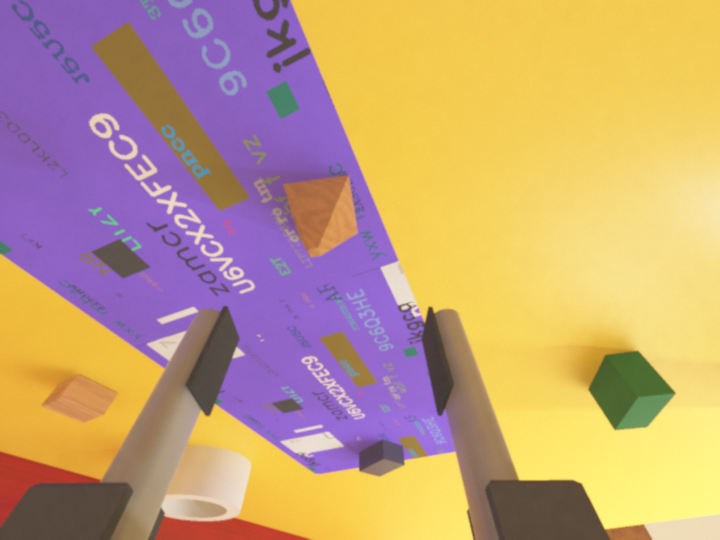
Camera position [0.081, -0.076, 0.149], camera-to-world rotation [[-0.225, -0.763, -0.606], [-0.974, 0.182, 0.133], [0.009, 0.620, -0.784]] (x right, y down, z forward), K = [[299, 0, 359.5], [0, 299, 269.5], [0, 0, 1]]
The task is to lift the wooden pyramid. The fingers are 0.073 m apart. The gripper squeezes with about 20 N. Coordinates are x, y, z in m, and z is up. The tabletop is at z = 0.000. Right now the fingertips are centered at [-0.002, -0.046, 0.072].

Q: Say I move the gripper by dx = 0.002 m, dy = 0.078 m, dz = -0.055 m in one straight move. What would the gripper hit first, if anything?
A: Nothing

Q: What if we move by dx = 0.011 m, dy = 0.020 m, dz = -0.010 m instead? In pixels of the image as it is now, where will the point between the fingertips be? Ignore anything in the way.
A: [275, 294]

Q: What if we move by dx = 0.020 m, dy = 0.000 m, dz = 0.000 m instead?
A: [313, 285]

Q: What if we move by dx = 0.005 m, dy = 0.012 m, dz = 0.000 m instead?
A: [295, 318]

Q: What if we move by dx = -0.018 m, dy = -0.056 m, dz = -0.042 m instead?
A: [451, 265]

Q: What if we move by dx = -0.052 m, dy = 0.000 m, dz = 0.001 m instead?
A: [360, 394]

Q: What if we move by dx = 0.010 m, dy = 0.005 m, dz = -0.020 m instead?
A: [313, 273]

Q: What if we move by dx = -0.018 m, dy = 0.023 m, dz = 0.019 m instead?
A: [282, 400]

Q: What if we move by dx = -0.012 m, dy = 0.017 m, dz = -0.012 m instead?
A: [302, 326]
